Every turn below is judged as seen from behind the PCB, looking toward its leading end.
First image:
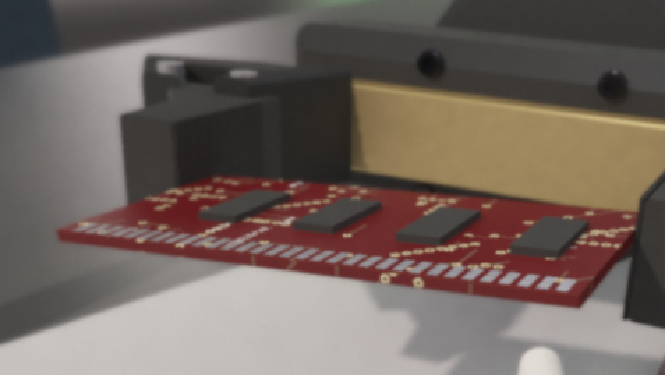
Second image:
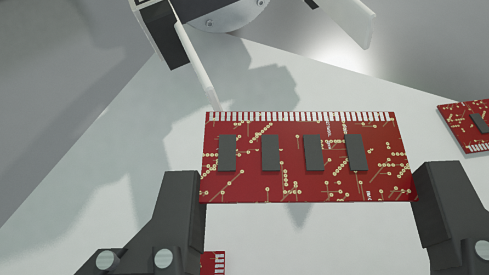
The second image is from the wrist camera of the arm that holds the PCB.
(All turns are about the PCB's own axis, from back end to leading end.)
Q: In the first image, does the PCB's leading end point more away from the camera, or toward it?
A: toward

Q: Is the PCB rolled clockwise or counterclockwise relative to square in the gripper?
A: clockwise
